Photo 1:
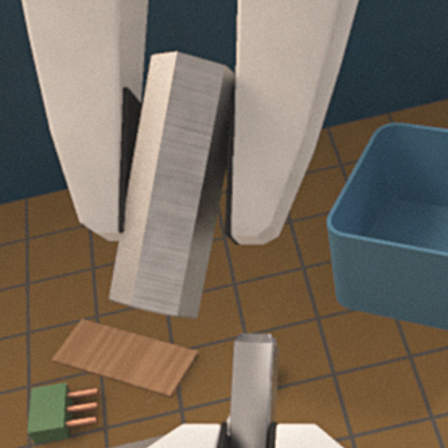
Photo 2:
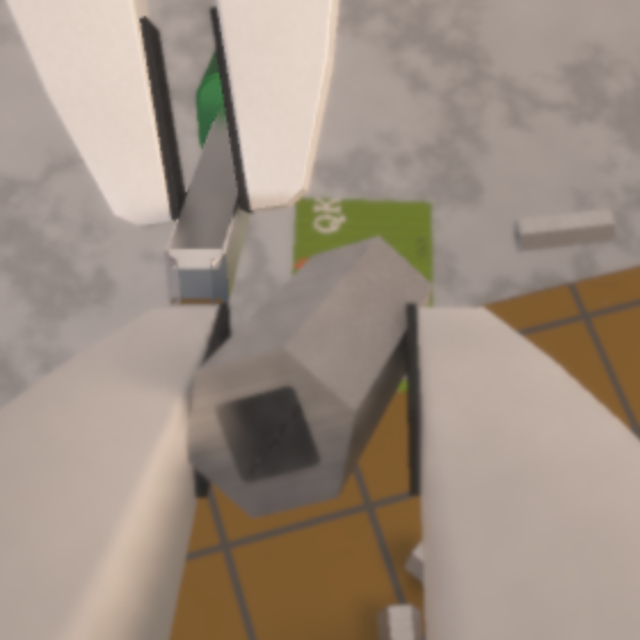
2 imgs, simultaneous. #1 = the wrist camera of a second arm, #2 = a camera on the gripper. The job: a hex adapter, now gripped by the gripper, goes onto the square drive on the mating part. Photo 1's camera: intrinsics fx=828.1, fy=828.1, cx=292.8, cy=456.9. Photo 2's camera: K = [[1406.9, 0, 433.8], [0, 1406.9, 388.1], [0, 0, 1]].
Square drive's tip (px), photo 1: (257, 335)
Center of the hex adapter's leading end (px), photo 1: (153, 310)
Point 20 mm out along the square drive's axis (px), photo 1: (264, 210)
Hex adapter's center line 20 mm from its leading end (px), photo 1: (176, 185)
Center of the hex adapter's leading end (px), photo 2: (366, 303)
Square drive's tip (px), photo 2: (195, 283)
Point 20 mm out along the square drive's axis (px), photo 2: (168, 371)
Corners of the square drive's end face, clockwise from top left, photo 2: (168, 260), (219, 260), (222, 306), (172, 306)
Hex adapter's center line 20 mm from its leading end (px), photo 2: (321, 363)
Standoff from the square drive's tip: 3.6 mm
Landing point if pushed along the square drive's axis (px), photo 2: (366, 288)
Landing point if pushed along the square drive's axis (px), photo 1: (152, 331)
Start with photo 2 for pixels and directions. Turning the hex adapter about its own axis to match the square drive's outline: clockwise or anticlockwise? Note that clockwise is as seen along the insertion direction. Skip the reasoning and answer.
Clockwise
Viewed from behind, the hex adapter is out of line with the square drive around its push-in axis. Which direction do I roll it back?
Clockwise
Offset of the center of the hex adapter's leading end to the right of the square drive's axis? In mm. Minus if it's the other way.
17.4
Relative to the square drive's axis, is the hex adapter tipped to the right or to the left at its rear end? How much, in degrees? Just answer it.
12° left
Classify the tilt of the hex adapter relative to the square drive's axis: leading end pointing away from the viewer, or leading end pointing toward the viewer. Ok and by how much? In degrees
6° away
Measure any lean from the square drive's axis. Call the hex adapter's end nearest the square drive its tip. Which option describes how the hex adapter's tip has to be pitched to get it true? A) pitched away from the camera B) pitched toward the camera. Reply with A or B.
B
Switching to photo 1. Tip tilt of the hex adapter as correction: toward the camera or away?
As correction, the tip should be tilted 11° toward the camera.
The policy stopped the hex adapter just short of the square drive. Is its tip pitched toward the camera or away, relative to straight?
Its tip is pitched away from the camera.
